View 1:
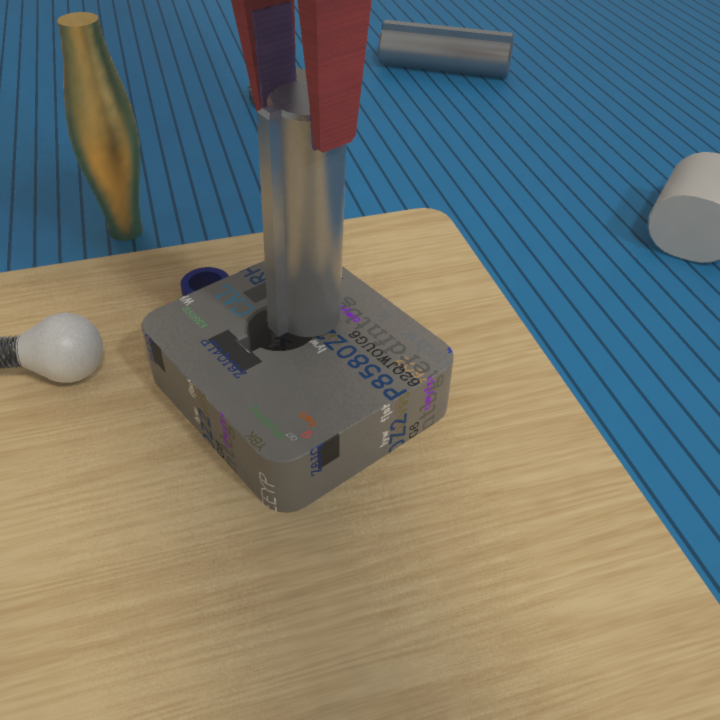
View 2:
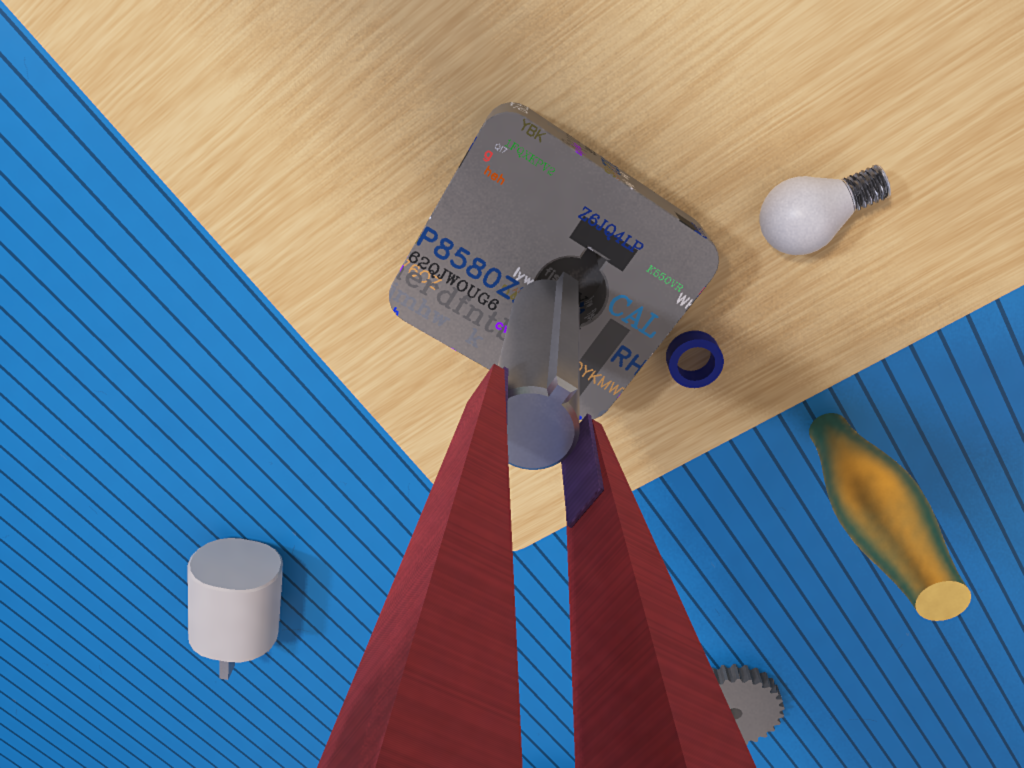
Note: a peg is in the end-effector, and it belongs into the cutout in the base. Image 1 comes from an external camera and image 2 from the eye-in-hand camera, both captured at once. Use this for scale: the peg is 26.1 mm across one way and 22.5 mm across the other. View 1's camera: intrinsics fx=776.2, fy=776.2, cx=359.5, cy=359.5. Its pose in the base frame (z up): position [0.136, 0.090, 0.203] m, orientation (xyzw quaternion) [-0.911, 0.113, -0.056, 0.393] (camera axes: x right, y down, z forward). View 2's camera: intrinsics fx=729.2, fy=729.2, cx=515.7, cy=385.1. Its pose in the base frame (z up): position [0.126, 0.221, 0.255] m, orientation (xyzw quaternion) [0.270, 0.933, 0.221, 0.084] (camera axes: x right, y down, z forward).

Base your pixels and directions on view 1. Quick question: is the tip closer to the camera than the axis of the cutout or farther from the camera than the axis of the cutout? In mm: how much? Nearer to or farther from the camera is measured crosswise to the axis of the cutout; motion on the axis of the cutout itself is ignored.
2.0 mm farther

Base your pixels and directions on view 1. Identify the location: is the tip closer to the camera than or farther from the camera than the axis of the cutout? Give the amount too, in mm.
2.0 mm farther

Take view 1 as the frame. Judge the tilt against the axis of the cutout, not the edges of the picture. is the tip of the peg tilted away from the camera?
yes

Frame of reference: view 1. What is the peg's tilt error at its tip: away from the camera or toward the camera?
The tip is off by 2° away from the camera.

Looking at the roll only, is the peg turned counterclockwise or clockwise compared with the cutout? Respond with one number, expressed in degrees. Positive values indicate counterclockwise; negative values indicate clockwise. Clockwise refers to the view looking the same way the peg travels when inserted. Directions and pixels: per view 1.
-1

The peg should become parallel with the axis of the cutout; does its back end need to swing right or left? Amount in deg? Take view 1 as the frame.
2° left
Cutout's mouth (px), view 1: (281, 326)
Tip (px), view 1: (308, 317)
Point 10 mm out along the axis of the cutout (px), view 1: (279, 304)
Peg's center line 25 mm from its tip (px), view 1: (308, 260)
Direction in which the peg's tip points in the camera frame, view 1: [-0.04, 0.70, 0.71]
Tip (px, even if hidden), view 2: (545, 310)
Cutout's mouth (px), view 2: (570, 293)
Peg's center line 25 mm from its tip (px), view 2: (542, 339)
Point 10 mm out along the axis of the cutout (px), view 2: (571, 303)
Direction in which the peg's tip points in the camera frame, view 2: [0.08, -0.44, 0.90]
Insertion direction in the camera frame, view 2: [0.04, -0.46, 0.89]
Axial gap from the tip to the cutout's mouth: 1.8 mm
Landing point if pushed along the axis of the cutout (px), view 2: (545, 308)
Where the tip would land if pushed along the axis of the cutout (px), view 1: (308, 321)
